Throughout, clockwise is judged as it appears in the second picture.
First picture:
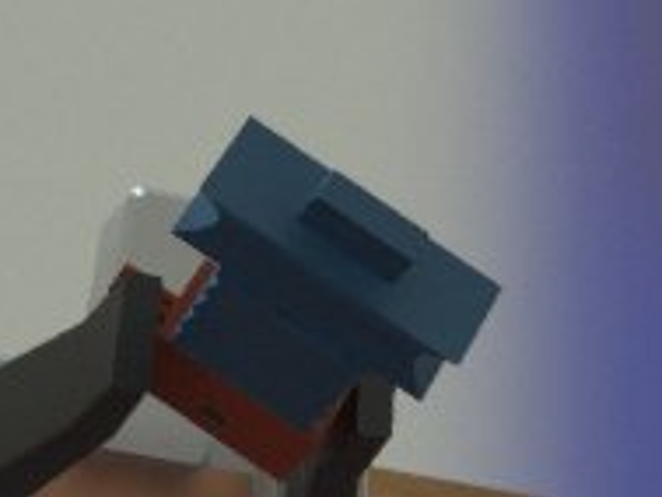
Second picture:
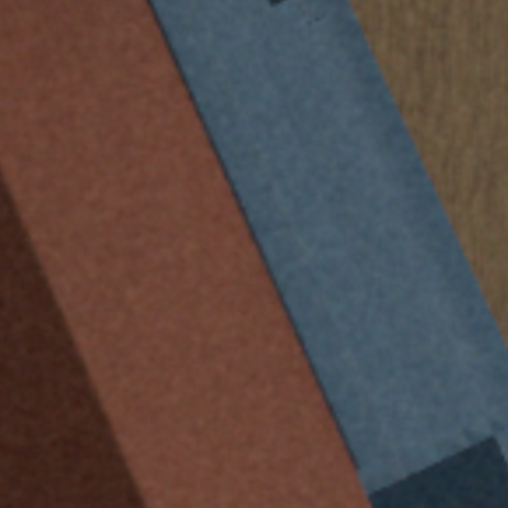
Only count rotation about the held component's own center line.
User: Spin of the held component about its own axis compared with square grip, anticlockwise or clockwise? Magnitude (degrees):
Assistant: Anticlockwise, 25°
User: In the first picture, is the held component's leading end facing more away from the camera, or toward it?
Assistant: Toward
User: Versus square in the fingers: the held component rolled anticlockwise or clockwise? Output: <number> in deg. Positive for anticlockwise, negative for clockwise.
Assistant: +25
